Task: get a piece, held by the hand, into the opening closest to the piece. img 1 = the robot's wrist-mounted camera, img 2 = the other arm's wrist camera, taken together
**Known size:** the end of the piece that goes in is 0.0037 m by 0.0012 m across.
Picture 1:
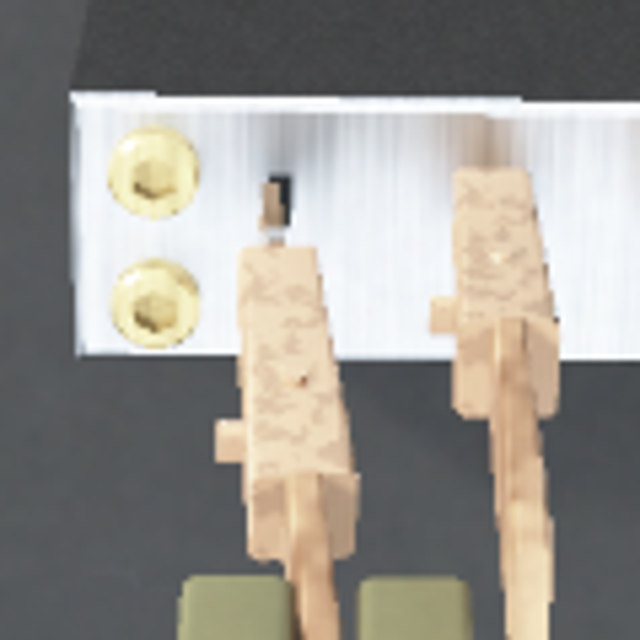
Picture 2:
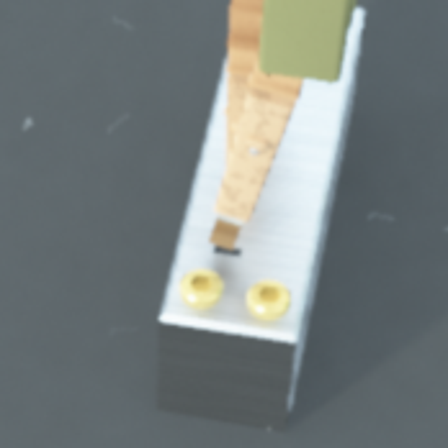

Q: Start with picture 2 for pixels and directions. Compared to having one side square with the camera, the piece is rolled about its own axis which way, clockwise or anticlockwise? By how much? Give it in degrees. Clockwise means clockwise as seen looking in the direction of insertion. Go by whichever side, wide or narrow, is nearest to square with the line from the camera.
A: Hard to tell from this view: probably between 3 degrees clockwise and 27 degrees anticlockwise. A closer look or another angle would help.

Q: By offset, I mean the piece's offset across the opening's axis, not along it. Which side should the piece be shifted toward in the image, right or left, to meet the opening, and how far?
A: Right, 1.0 mm

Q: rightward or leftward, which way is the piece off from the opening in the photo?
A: leftward

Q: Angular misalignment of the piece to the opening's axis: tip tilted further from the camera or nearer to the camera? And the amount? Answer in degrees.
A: 4 degrees nearer

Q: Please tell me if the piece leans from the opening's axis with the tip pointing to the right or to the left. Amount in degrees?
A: 11 degrees left

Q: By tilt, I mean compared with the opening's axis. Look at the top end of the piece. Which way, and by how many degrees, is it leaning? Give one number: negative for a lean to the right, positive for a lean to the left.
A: -11°

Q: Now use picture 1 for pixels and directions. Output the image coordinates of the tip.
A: (268, 204)

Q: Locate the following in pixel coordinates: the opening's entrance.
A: (280, 201)

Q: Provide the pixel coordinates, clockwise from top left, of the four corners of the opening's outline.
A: (269, 173), (292, 174), (291, 229), (268, 228)

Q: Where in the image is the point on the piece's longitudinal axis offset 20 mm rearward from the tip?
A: (290, 406)

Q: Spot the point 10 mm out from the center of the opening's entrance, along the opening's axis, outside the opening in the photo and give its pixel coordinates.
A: (276, 272)

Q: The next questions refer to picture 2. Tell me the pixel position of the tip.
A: (221, 243)

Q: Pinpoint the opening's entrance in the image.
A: (227, 250)

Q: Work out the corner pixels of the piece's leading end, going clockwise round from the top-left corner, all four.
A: (209, 236), (234, 244), (233, 250), (207, 242)

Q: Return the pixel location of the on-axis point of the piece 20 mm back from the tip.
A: (256, 141)

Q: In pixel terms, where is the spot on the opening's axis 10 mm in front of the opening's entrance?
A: (230, 203)

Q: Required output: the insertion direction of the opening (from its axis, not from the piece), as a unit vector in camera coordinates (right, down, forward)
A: [0.00, 0.56, 0.83]

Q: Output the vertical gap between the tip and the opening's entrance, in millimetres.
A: 2.2

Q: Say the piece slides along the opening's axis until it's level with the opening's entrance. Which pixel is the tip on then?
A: (220, 253)

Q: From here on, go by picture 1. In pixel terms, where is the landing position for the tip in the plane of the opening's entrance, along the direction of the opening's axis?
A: (269, 189)

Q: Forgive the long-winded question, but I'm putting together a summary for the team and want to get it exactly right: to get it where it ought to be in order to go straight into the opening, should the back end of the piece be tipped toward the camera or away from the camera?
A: Toward
